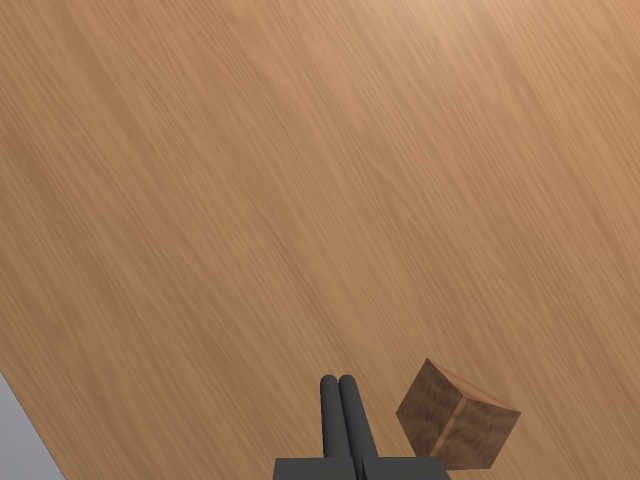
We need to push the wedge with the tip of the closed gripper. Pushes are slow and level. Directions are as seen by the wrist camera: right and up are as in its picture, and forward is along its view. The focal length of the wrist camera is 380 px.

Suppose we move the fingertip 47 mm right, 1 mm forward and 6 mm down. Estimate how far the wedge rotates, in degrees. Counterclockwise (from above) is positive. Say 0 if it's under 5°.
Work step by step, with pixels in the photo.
The push goes from [337, 385] to [457, 400].
In the photo, it goes mostly right.
The center of mass is at [455, 418]. Projected to the push's height, it's at [471, 438].
The push's line passes above the center of mass.
Pushing right, above the center of mass, turns it clockwise.
Answer: -20

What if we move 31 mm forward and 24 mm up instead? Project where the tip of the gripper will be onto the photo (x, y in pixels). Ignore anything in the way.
[334, 310]

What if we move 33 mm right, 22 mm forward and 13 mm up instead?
[408, 337]
